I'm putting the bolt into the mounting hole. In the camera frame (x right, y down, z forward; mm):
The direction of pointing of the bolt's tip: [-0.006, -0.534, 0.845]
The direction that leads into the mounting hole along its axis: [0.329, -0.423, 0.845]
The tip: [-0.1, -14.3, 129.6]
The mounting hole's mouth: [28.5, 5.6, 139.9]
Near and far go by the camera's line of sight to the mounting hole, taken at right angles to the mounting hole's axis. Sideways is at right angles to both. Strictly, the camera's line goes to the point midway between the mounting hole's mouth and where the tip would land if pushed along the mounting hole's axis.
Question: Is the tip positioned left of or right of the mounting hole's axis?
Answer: left
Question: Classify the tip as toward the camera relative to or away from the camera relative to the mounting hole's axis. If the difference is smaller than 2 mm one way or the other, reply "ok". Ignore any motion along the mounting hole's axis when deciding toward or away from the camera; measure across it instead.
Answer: toward
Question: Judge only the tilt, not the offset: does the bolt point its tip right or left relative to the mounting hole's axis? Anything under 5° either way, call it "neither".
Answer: left
